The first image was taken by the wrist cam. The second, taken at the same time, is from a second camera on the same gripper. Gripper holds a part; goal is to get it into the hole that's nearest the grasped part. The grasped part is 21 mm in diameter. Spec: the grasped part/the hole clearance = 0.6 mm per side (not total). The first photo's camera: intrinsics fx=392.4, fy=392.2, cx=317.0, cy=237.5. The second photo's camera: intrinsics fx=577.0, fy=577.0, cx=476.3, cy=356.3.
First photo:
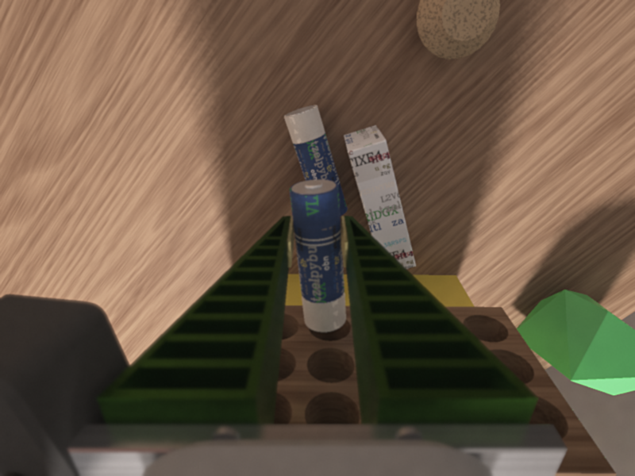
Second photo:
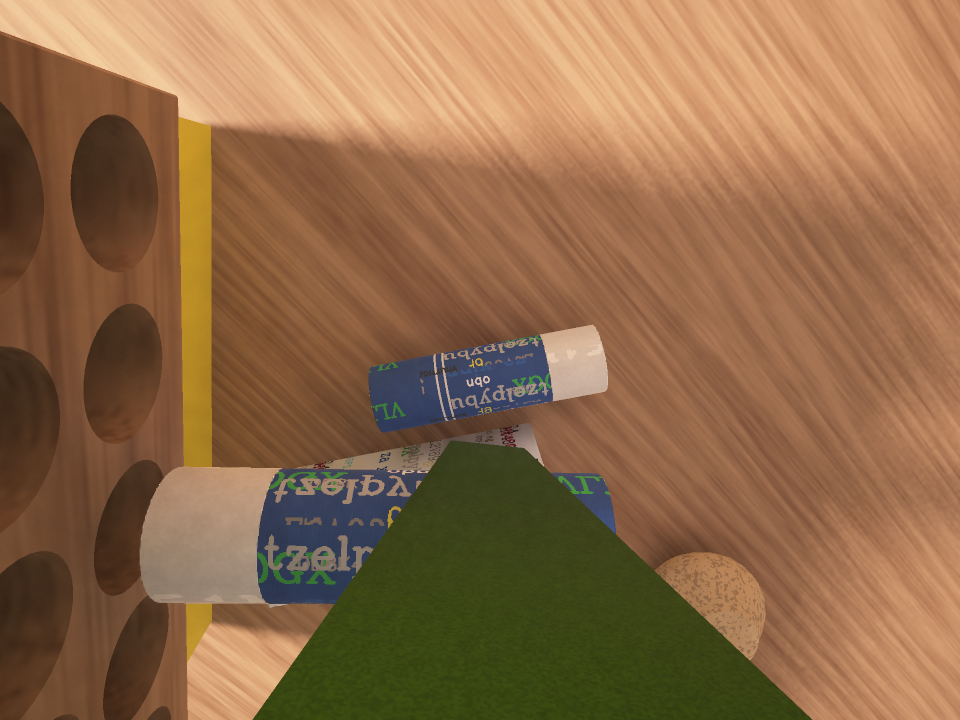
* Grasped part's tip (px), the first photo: (325, 318)
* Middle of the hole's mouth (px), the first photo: (329, 326)
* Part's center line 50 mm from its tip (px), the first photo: (317, 229)
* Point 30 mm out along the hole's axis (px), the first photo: (330, 277)
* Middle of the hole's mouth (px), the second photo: (133, 525)
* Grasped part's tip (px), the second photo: (172, 532)
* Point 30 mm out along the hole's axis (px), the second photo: (312, 540)
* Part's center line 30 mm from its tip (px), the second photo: (359, 534)
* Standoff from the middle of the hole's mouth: 0.86 cm
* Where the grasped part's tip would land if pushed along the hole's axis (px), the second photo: (117, 527)
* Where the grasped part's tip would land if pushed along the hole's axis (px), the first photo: (325, 332)
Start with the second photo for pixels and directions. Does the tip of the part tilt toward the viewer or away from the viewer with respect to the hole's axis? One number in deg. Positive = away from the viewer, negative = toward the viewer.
2
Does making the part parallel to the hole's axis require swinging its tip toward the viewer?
Yes
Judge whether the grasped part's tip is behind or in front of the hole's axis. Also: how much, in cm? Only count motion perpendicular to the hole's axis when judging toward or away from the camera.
In front, 0.52 cm
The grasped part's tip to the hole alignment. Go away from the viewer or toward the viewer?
Away
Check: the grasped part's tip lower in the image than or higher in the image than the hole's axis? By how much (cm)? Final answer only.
Lower, 0.06 cm
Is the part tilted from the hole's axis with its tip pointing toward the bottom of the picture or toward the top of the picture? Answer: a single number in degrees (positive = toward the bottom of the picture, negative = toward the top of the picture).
4
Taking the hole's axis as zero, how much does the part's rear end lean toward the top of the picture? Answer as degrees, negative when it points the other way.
4
